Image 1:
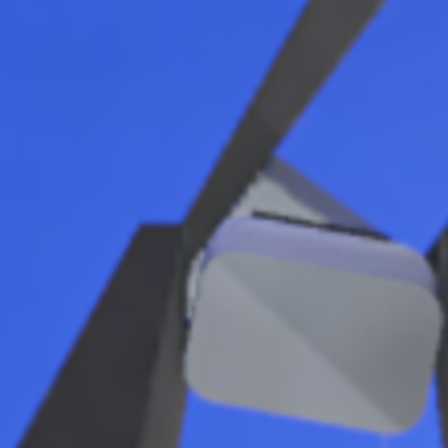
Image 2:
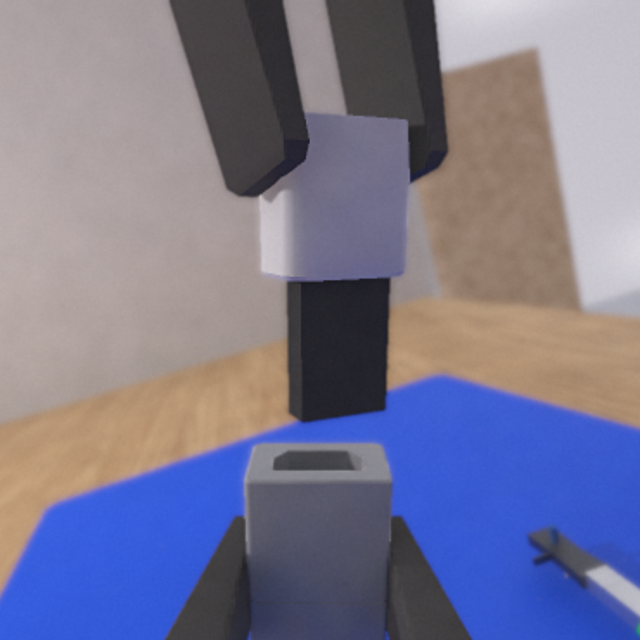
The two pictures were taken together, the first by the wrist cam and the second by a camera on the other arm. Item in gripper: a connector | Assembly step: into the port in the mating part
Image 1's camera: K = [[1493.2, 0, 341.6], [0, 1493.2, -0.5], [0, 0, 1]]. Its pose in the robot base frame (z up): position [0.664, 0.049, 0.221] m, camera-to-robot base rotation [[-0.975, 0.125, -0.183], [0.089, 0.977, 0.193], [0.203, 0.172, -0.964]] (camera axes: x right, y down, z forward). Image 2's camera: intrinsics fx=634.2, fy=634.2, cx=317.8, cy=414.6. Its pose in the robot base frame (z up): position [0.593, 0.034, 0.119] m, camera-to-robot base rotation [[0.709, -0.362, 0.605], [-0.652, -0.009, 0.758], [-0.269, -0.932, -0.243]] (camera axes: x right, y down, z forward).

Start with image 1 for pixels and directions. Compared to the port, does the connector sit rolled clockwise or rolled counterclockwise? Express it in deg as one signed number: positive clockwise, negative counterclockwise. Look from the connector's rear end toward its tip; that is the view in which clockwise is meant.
-26

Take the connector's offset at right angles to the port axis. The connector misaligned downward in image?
No

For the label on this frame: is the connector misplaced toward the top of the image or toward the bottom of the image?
Top

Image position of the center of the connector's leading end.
(314, 262)

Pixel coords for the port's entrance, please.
(301, 300)

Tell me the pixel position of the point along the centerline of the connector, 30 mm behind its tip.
(313, 328)

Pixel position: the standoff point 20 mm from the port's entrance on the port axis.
(299, 344)

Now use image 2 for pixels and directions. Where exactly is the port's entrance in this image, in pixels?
(318, 460)

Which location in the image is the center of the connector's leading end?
(332, 410)

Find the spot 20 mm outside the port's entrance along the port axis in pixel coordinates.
(318, 320)

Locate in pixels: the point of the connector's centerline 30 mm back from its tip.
(334, 165)

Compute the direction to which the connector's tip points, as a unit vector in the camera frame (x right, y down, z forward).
[0.00, 0.95, 0.30]

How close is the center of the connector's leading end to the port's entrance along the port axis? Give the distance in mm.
8.8 mm

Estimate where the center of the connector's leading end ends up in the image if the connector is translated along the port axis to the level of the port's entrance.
(332, 472)

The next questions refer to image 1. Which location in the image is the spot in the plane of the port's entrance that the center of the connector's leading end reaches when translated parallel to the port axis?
(314, 248)

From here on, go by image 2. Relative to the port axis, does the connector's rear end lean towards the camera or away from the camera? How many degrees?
0°

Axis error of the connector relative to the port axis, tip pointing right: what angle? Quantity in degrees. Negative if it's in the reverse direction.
0

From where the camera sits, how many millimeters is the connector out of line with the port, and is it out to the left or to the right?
2.0 mm, to the right

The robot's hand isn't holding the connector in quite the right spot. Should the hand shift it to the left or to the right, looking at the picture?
It should shift it to the left.
